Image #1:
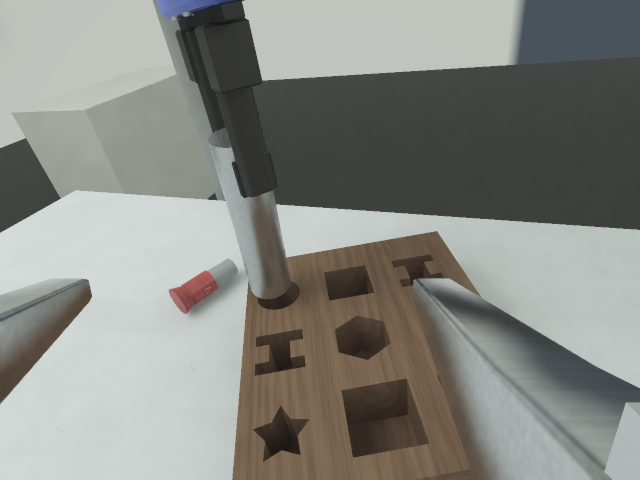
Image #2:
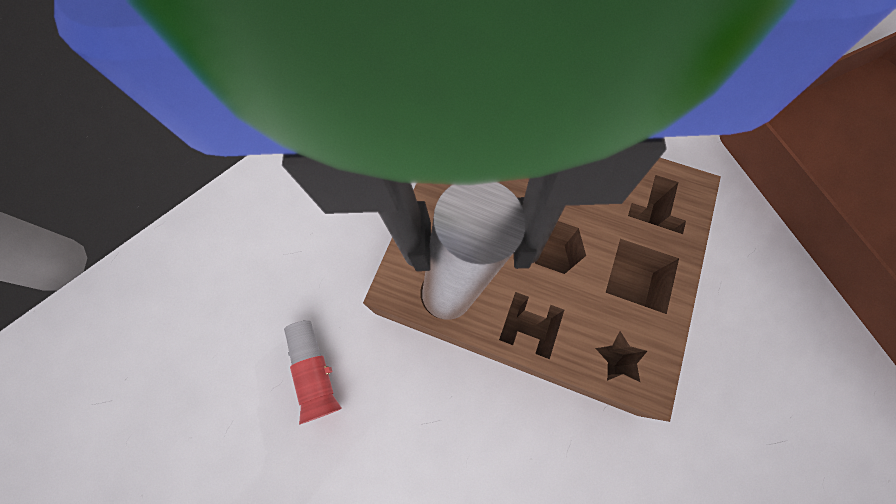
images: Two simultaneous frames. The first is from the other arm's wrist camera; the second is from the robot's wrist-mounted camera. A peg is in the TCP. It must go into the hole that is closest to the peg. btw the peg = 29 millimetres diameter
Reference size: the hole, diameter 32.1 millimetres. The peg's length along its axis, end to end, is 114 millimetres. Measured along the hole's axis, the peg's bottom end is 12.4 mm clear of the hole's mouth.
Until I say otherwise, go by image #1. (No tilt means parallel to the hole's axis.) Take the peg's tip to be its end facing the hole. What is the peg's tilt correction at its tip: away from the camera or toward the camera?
The tip needs 6° toward the camera.
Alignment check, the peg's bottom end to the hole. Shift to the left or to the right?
right
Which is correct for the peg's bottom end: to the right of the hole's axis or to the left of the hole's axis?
left
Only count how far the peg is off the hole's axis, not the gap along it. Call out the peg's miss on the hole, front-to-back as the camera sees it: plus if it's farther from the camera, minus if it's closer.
-1.3 mm
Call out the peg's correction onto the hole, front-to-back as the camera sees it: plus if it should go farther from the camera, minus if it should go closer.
+1.3 mm
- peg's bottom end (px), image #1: (271, 283)
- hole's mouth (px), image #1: (278, 294)
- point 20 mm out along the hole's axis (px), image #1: (273, 273)
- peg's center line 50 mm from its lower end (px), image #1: (257, 229)
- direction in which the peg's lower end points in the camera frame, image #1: [0.09, 0.77, 0.63]
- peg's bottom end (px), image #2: (447, 294)
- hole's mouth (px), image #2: (446, 292)
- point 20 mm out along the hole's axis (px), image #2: (446, 285)
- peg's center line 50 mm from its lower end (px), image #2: (457, 272)
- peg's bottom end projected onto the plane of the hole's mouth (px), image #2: (447, 298)
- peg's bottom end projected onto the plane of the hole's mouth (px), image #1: (274, 296)
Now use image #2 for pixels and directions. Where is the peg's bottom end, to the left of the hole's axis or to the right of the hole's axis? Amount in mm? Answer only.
right, 0.7 mm
